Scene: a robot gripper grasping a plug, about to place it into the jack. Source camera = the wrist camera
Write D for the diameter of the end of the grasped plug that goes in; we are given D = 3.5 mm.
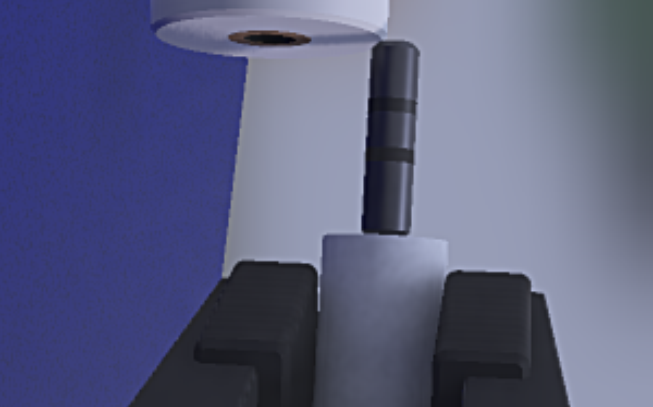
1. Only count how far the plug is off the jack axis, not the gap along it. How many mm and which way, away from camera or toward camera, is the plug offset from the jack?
2.0 mm toward the camera.

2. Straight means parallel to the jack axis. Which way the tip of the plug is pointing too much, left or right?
It points too much to the right.

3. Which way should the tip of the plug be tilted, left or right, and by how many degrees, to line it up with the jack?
Left, 2 degrees

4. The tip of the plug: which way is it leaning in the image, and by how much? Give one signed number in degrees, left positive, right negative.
-2°

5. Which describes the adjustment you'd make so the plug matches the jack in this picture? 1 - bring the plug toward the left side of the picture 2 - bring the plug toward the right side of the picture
1

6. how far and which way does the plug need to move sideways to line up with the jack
9.1 mm left
